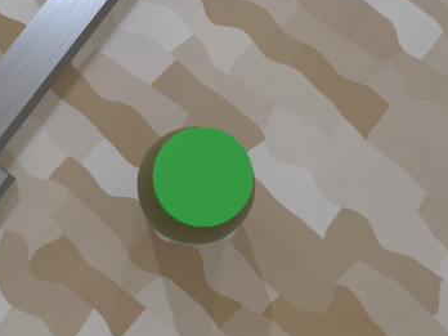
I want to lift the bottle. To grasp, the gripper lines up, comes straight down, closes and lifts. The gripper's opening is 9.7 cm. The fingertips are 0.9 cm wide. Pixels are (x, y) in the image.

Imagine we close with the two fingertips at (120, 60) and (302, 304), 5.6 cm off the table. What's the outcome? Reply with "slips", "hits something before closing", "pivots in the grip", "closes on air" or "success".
success
